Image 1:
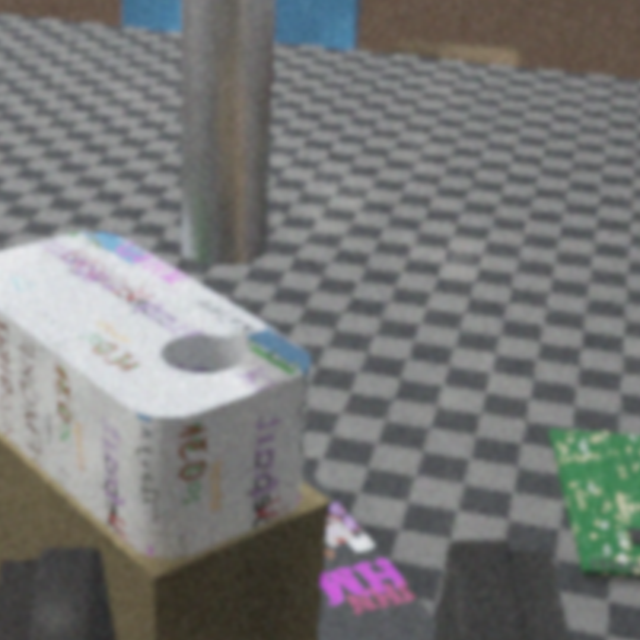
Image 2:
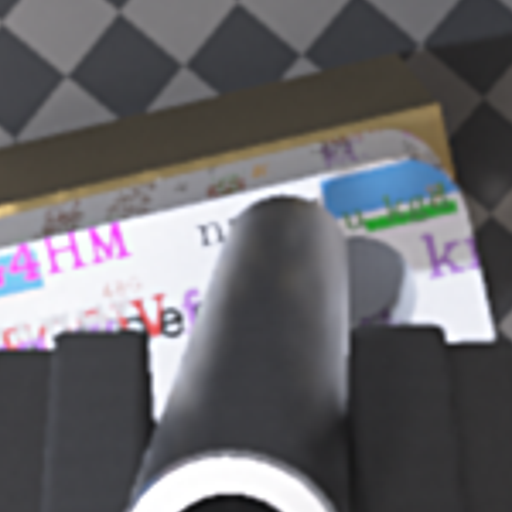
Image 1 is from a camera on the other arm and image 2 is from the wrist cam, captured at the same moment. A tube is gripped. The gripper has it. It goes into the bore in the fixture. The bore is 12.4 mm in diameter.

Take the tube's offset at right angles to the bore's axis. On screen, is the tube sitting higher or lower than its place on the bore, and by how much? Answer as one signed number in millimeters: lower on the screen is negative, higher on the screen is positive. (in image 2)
+6.3 mm
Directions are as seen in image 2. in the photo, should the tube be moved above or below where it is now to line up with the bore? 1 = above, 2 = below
2
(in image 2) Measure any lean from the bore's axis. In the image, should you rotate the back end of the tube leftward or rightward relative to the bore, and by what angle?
Rightward, 3.1°
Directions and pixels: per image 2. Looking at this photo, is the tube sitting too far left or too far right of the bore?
It's sitting too far left.
